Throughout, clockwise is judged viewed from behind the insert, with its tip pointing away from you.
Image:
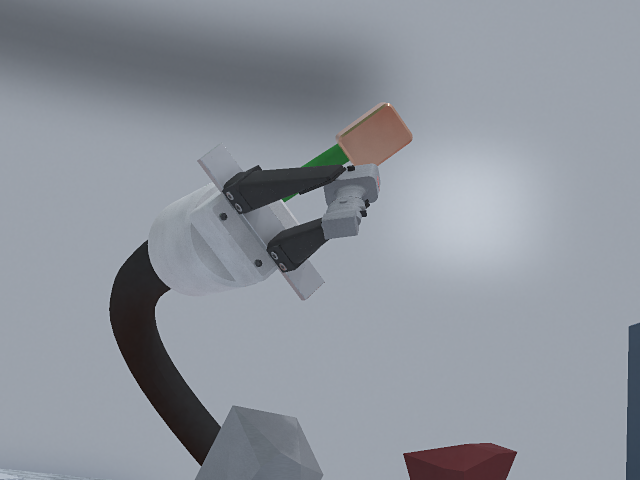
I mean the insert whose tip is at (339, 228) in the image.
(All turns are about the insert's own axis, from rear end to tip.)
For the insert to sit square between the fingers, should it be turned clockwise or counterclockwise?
clockwise
